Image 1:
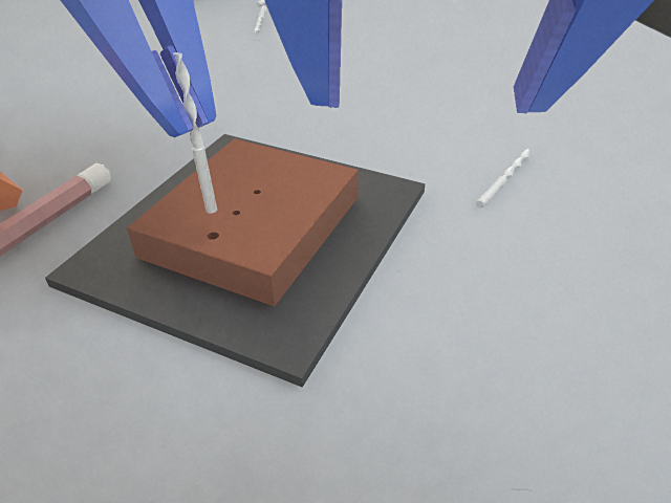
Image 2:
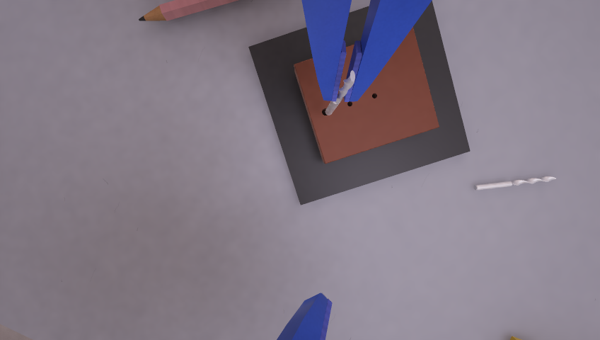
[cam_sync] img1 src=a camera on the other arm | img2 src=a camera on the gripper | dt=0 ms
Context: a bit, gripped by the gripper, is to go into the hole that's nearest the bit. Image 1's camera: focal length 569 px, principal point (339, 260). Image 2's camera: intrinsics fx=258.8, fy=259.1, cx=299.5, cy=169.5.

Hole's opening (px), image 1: (213, 235)
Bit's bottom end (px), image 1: (211, 211)
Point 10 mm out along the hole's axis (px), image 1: (208, 211)
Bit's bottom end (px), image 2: (328, 111)
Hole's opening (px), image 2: (325, 111)
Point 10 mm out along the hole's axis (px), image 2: (327, 109)
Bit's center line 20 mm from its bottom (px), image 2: (335, 101)
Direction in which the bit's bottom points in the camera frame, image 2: [-0.04, 0.01, 1.00]
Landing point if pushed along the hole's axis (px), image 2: (326, 114)
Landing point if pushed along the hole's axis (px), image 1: (216, 236)
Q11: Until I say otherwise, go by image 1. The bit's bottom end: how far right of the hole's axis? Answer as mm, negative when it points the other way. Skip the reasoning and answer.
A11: 1
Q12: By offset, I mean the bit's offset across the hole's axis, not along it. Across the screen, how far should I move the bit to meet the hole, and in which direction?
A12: 1 mm to the left
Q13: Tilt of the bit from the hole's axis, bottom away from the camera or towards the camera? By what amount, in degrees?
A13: 6.7° towards
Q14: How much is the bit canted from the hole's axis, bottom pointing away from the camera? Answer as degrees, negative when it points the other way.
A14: -6.7
